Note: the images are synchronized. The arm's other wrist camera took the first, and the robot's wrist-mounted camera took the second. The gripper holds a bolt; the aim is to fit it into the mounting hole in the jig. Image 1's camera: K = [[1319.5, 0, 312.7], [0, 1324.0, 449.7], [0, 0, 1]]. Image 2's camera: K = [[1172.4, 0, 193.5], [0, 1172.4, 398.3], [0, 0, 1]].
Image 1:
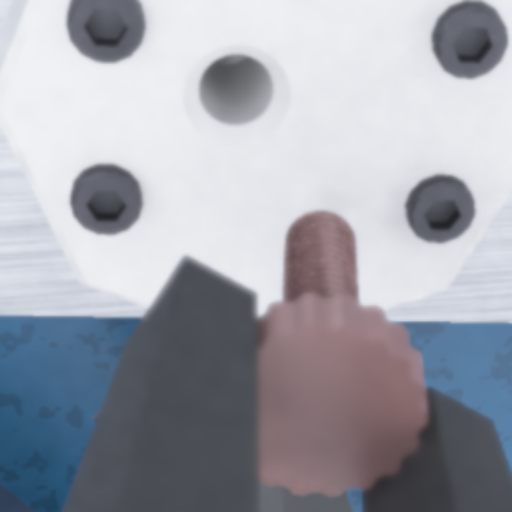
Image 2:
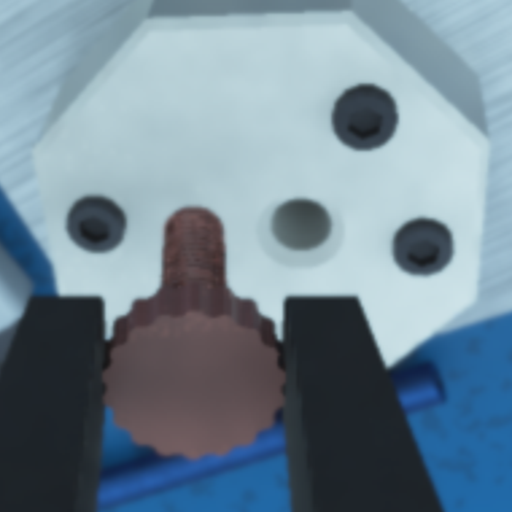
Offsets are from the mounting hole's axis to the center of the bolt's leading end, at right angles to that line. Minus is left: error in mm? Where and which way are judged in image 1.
4.3 mm
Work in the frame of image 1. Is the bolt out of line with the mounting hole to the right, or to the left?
right
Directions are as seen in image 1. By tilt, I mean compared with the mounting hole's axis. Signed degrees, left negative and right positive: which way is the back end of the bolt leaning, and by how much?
-6.4°
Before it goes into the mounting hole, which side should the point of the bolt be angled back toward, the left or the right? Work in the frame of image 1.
It should be angled back toward the left.
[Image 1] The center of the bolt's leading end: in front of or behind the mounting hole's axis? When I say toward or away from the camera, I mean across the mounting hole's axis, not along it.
behind
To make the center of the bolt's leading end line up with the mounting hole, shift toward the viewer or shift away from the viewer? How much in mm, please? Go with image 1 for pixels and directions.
9.9 mm toward
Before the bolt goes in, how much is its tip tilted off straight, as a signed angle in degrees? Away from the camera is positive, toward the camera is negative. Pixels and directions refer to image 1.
+2.6°
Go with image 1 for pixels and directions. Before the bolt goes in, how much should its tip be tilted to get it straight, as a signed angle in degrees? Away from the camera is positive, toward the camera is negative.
-2.6°
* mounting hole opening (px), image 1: (237, 97)
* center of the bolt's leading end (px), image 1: (320, 240)
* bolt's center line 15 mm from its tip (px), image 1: (321, 341)
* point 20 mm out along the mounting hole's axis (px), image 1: (258, 217)
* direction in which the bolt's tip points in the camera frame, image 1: [0.00, -0.61, 0.79]
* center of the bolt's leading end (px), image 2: (194, 232)
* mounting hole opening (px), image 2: (300, 231)
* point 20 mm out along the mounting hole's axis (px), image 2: (290, 354)
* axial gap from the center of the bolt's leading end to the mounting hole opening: 8.3 mm
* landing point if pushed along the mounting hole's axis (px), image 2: (203, 187)
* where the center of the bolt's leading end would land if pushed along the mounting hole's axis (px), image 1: (308, 192)
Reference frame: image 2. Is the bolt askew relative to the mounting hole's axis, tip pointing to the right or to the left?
left
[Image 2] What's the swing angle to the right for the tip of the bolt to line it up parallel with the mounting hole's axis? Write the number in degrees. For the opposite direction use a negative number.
6.2
